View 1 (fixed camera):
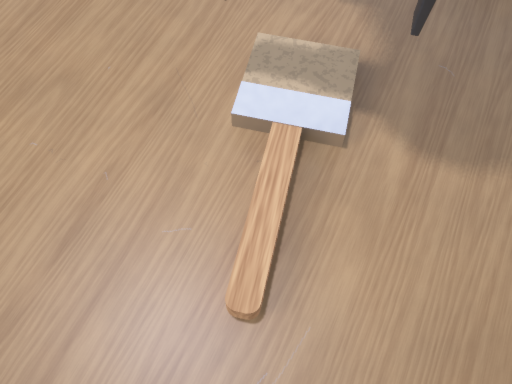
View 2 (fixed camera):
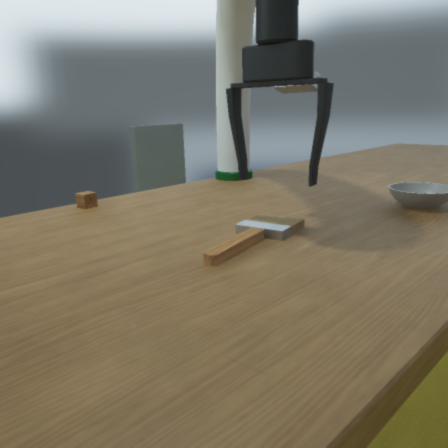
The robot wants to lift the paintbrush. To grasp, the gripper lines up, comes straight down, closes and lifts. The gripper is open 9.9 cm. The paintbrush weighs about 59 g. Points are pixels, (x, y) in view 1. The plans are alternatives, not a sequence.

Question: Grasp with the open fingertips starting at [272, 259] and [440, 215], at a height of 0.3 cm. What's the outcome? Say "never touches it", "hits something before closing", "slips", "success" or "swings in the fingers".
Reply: hits something before closing

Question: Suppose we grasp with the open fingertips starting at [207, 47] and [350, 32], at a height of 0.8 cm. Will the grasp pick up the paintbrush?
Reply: No.

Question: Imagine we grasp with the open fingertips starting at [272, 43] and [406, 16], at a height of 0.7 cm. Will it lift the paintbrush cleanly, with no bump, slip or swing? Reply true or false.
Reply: false

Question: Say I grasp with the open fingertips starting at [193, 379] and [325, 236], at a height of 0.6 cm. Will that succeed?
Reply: No

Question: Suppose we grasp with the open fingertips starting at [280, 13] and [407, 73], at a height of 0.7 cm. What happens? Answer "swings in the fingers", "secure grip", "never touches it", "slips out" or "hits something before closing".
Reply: slips out

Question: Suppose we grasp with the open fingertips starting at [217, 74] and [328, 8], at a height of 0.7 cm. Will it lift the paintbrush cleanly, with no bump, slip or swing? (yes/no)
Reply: no
